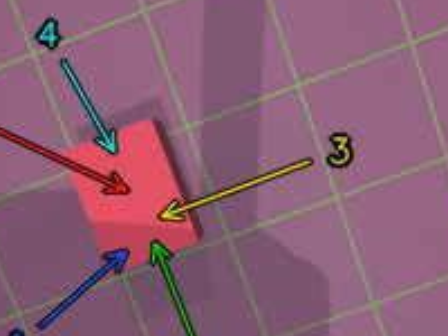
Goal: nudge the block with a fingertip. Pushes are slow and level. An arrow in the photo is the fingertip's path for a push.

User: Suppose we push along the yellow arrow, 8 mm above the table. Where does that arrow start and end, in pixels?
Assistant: From (309, 161) to (162, 216)

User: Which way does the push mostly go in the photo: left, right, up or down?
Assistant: left

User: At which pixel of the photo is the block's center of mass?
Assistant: (137, 195)

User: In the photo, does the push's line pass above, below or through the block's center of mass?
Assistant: Below it

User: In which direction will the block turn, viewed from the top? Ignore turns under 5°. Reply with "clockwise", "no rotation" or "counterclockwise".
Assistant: clockwise
